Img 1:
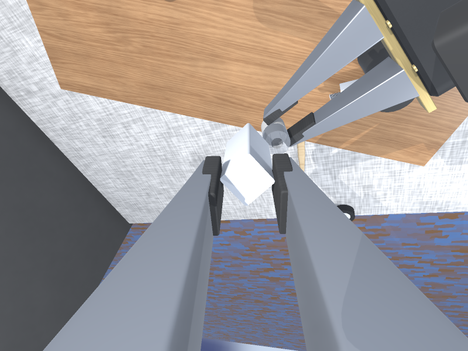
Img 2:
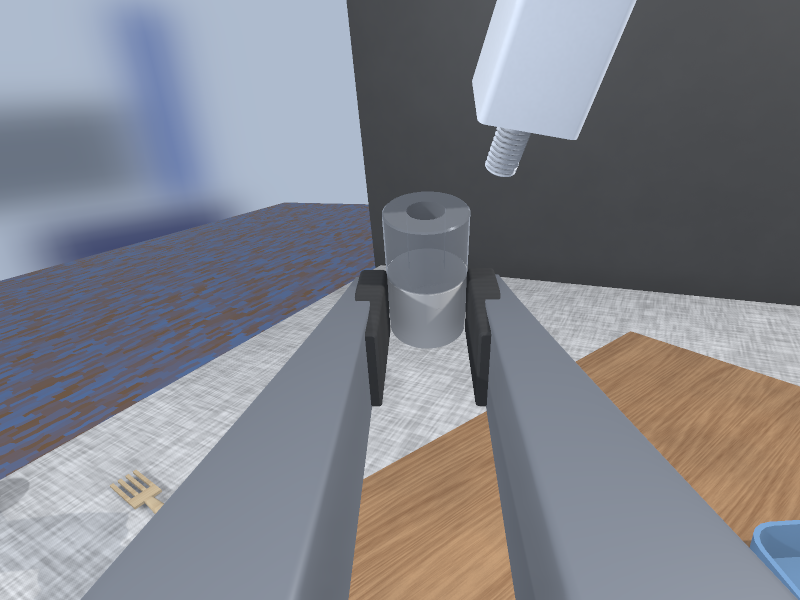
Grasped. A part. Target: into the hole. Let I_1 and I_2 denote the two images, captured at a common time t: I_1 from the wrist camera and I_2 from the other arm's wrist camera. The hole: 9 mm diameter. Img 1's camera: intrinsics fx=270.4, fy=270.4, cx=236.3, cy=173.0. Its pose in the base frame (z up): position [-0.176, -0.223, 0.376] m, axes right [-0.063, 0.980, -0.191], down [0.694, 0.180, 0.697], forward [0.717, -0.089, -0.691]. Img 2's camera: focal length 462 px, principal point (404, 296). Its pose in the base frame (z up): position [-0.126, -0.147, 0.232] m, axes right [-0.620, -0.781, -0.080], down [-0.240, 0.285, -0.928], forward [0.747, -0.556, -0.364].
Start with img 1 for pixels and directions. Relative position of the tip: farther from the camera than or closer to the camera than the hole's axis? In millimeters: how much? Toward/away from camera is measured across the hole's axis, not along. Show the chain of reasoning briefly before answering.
Img 1: tip at (247, 140), hole at (277, 143)
Img 2: tip at (499, 168), hole at (425, 210)
Let g be the gap along the axis, d the offset away from img 1's camera, and s the offset to the right in img 1
s ≈ -21.5 mm
In img 1 it looks -7.7 mm out along the axis: 0.44 g + 0.89 d + 0.11 s = -7.7
In img 2 it looks 9.7 mm out along the axis: 0.88 g + 0.25 d - 0.39 s = 9.7
Solving: g = 3.7 mm, d = -7.8 mm
=> 7.8 mm closer
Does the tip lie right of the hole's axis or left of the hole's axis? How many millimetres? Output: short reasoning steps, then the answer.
Tip at (247, 140), hole at (277, 143)
Gap along the axis ≈ 3.6 mm
Pushed straight in, it lands at (247, 138)
Its miss has a component of 28.5 px left
Scale that way ≈ 1.33 px/mm
Offset = 28.5 / 1.33 = 21.4 mm
=> 21.4 mm left
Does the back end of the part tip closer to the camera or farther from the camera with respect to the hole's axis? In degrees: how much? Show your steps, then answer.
If it were straight, the part would be seen about 24° from end-on
It's seen about 9° from end-on
Its back end leans 24 - 9 = 15° closer to the camera, so its tip points farther from the camera
=> 15° closer
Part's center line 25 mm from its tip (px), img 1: (247, 146)
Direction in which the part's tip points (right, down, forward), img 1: [0.04, -0.28, 0.96]
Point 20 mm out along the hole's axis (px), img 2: (424, 121)
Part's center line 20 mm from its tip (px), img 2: (529, 87)
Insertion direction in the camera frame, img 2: [0.04, 0.78, 0.62]
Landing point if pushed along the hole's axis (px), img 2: (498, 182)
